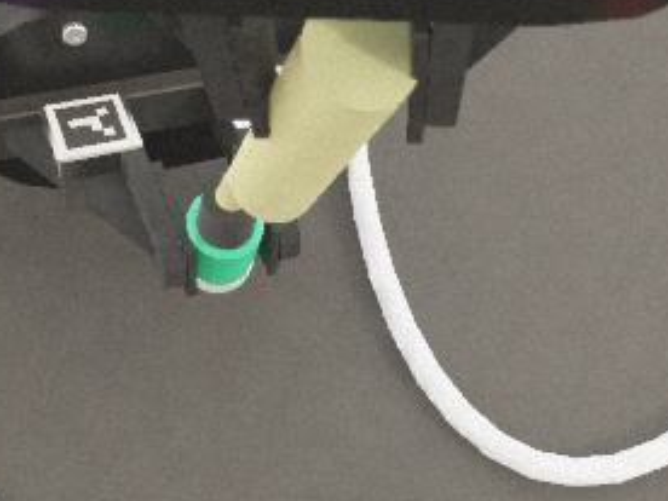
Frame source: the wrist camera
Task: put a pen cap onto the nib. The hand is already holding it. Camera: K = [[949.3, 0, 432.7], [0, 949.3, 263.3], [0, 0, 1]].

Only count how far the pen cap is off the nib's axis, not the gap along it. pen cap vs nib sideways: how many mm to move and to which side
6.2 mm, left
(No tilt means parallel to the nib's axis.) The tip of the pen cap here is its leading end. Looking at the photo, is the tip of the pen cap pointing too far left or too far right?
It's pointing too far left.
